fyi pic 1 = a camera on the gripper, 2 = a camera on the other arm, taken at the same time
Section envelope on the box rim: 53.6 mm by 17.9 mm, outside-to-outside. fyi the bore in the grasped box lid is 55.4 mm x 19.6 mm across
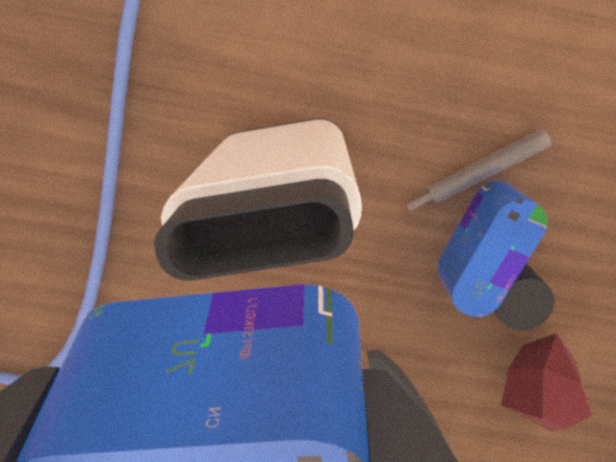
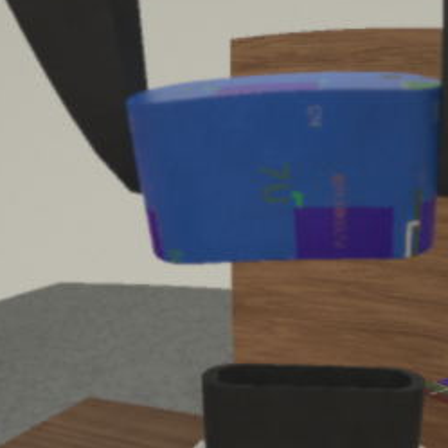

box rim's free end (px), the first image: [253, 240]
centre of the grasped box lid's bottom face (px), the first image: [219, 331]
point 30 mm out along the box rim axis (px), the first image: [237, 288]
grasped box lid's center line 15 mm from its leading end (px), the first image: [207, 391]
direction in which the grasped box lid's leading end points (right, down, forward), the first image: [0.02, -0.61, 0.79]
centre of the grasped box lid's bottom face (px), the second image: [292, 237]
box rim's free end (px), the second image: [313, 375]
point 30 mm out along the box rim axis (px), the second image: [316, 250]
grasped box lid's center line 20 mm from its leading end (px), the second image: [286, 147]
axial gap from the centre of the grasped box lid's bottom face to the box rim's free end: 3.35 cm
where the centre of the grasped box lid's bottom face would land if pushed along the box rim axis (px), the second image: [290, 386]
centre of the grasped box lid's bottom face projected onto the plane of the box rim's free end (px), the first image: [240, 269]
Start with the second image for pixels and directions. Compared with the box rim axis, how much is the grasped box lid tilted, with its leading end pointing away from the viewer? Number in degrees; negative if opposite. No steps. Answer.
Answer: 18
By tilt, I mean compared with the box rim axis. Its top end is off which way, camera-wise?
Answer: Toward the camera.
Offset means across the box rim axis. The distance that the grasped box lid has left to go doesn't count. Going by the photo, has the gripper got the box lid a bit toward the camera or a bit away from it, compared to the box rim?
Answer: A bit toward the camera, 7.7 mm.
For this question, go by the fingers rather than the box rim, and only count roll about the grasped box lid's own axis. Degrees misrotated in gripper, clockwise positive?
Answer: -8°
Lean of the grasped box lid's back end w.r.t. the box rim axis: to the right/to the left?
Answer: left
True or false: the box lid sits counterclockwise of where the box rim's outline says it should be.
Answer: False.
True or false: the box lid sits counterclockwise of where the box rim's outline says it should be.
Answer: False.
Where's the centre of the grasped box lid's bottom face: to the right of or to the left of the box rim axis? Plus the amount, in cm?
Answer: 0.53 cm left
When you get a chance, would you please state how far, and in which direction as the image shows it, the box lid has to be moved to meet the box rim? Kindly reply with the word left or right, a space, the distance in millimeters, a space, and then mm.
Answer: right 5.3 mm
